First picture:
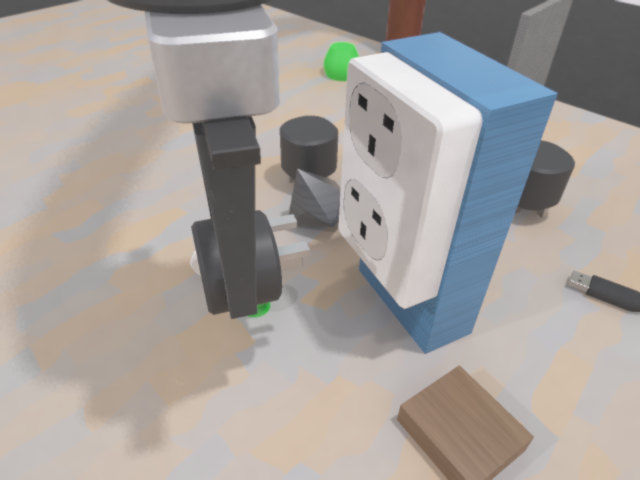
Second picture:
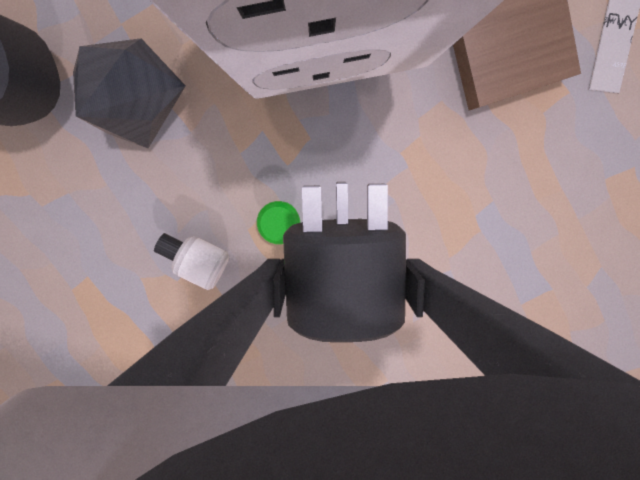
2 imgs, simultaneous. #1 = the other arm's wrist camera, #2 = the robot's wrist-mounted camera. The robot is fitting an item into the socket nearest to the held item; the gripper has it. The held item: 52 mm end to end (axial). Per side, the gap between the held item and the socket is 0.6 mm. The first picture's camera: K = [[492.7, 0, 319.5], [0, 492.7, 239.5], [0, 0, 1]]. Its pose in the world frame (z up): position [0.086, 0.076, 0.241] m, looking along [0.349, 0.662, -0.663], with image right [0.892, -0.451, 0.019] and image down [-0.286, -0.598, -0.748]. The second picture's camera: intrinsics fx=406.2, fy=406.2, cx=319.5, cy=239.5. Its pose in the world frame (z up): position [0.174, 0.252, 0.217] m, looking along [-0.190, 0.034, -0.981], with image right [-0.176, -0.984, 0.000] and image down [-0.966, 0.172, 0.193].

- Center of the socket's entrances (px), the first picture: (364, 219)
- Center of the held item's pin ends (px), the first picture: (301, 248)
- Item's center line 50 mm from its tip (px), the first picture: (203, 268)
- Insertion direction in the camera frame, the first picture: [0.89, -0.29, 0.35]
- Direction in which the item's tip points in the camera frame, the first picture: [0.95, -0.19, 0.25]
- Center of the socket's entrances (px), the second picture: (321, 71)
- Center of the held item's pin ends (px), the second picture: (342, 183)
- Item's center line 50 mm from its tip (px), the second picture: (345, 315)
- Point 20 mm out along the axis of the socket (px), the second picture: (331, 133)
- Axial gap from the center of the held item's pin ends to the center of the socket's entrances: 37.4 mm
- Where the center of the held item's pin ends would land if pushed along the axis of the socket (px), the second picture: (324, 74)
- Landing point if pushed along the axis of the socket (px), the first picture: (364, 227)

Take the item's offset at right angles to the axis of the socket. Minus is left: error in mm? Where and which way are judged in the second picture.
0.9 mm

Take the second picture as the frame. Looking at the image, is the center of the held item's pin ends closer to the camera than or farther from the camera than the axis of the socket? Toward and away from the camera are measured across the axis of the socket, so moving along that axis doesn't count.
Farther

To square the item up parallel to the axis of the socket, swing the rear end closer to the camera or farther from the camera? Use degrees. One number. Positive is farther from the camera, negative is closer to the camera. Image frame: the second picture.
0

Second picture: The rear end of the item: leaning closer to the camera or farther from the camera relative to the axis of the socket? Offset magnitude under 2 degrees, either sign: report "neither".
neither

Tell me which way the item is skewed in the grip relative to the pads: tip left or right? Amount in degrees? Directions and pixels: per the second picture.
Left, 2 degrees

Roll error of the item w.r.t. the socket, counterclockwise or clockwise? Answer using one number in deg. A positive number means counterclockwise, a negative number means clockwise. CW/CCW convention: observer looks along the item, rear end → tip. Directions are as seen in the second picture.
0

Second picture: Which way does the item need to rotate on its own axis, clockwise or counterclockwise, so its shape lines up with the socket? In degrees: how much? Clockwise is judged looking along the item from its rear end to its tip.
0 degrees

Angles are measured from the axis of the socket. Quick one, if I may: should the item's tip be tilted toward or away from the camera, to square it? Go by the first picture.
Away

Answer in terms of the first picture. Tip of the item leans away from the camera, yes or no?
No

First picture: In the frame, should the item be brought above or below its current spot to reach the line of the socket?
Above
